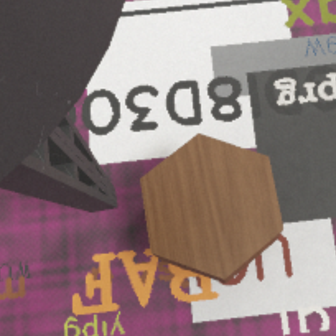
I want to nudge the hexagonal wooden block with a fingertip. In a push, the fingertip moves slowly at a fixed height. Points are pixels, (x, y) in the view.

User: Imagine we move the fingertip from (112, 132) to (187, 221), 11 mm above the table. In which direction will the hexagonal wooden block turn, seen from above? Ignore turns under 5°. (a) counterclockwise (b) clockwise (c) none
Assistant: a
